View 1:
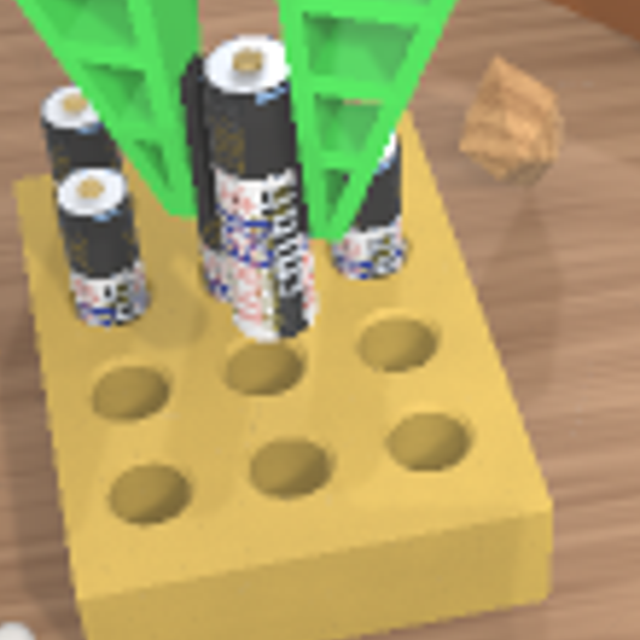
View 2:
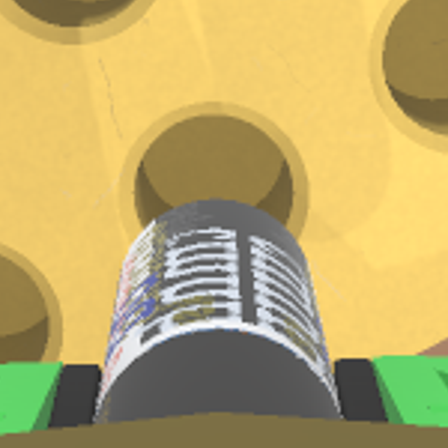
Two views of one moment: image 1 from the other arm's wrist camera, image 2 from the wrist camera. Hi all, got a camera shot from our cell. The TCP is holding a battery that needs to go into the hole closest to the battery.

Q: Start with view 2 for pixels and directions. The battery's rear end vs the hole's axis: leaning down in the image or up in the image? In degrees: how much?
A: 0.0°

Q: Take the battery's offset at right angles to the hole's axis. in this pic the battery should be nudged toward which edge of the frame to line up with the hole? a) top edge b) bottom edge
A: b

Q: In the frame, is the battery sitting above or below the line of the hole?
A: Above

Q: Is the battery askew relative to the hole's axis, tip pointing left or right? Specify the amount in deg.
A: 0.0°
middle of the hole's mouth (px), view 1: [288, 462]
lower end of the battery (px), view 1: [274, 312]
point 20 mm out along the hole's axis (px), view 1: [280, 386]
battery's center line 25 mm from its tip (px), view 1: [262, 197]
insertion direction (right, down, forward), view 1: [0.06, 0.60, 0.80]
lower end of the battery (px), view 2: [215, 292]
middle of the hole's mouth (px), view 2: [213, 196]
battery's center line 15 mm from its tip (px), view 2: [216, 352]
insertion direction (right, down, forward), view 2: [-0.01, -0.20, 0.98]
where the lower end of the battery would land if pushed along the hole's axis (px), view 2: [213, 187]
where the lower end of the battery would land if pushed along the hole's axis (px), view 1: [289, 459]
